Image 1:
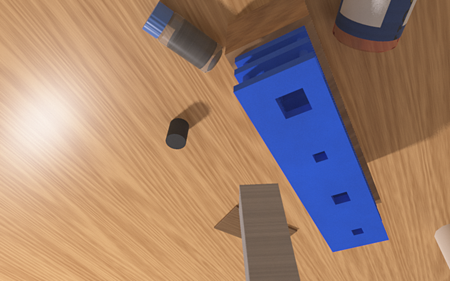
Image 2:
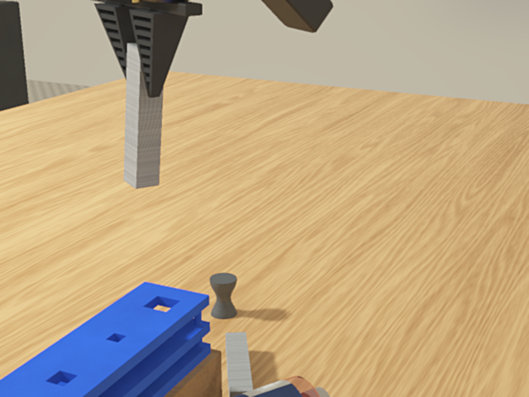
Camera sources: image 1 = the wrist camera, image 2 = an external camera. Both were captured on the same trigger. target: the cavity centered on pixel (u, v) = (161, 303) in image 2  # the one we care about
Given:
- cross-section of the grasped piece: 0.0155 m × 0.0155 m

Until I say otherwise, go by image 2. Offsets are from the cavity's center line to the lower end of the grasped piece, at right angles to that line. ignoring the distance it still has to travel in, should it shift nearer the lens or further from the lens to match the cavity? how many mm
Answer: nearer the lens, 21.1 mm

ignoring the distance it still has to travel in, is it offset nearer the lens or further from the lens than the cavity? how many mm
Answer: further from the lens, 21.1 mm

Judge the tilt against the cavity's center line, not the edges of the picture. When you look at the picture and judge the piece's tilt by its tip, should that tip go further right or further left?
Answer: The tip should go further right.

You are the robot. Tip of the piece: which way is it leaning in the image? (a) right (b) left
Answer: b

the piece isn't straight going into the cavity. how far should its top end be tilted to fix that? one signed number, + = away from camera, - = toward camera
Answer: +3°

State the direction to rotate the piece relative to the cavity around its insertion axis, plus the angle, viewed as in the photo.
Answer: counterclockwise, 28°

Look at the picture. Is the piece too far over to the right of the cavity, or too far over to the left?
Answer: left
